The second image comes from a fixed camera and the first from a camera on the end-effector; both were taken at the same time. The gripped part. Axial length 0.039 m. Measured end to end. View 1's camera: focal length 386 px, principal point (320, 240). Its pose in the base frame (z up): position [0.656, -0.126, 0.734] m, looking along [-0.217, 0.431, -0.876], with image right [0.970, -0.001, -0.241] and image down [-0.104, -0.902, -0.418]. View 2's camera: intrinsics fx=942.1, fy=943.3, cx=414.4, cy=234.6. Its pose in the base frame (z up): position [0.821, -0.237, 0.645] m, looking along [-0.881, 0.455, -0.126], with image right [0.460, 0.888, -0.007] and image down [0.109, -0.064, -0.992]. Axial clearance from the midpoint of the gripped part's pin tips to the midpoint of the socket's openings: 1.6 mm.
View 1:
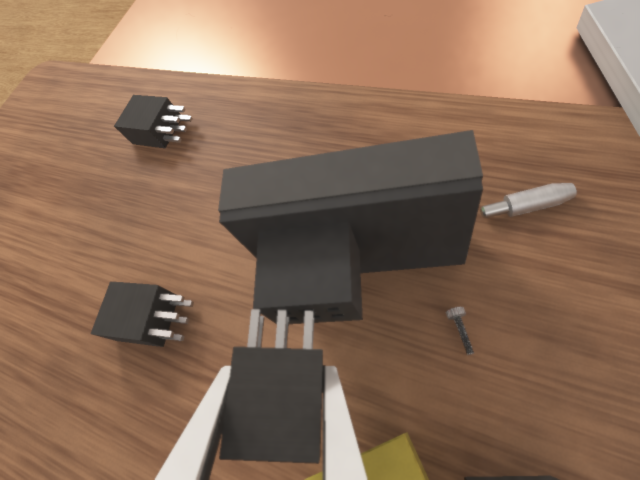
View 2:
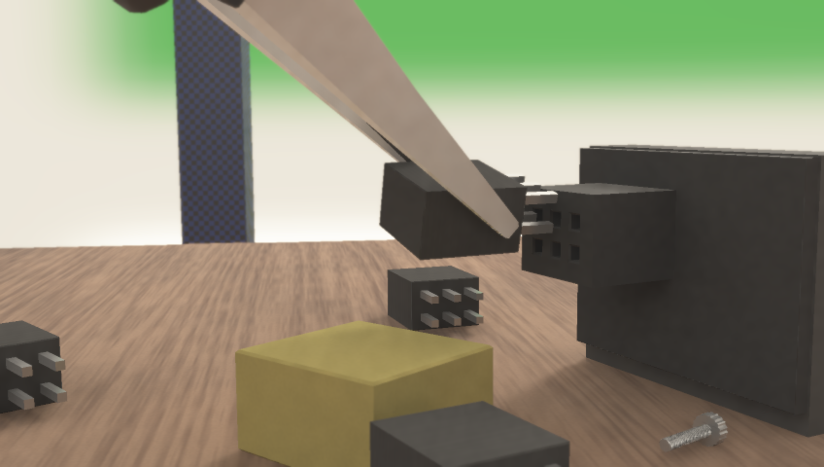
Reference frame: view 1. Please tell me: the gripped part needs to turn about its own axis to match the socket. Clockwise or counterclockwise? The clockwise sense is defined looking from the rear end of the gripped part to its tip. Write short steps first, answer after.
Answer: Across its tip, its midline runs from (254, 313) to (313, 315)
Matched to the socket, that would run from (256, 315) to (312, 313)
So it's rolled about 13° clockwise
Answer: counterclockwise

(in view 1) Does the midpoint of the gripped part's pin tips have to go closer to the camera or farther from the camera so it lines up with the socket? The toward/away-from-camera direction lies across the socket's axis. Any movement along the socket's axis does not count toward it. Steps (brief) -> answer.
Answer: View 1: tip at (283, 314), socket at (310, 314)
View 2: tip at (536, 202), socket at (555, 234)
Let g be the gap along the axis, d the offset away from view 1's camera, and s the offset to the right in view 1
s ≈ -8.5 mm
In view 1 it looks 0.1 mm out along the axis: 0.97 g + 0.25 d + 0.01 s = 0.1
In view 2 it looks -8.8 mm across the axis (down is positive): 0.9 d + 0.44 s = -8.8
Solving: g = 1.6 mm, d = -5.6 mm
Answer: farther

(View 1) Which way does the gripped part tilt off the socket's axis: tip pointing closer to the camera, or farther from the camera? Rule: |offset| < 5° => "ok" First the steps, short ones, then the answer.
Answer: If it were straight, the gripped part would be seen about 75° from end-on
It's seen about 76° from end-on
Its rear end leans 76 - 75 = 1° farther from the camera, so its tip points closer to the camera
Answer: ok

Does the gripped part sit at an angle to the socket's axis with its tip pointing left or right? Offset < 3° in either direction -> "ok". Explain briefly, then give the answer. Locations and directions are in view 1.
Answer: Tip at (283, 314)
30 mm back along its center line: (275, 421)
If it were straight, that would be at (279, 421)
The difference has a component of 3.7 px left
At about 3.63 px/mm, that's 3.7 / 3.63 = 1.0 mm
Its rear end leans asin(1.0 / 30) = 2° that way, so its tip points right
Answer: ok
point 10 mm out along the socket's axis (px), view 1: (310, 345)
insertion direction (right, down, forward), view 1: [0.00, -0.90, 0.43]
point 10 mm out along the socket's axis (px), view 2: (522, 237)
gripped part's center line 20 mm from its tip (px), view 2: (469, 206)
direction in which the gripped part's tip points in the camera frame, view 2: [0.90, -0.06, 0.42]
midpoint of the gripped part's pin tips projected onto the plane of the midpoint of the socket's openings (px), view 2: (541, 202)
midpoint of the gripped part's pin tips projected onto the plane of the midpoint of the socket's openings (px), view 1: (284, 309)

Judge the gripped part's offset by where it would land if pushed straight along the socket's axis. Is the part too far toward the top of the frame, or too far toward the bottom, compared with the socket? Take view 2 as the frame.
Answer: Too far toward the top

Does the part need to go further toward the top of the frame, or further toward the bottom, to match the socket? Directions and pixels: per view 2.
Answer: Further toward the bottom

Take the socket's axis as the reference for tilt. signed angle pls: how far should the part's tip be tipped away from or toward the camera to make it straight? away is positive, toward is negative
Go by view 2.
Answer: +2°

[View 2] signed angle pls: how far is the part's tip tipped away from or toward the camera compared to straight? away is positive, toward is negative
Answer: -2°

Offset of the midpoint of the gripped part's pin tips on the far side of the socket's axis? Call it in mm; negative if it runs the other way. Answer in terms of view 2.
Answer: 5.3
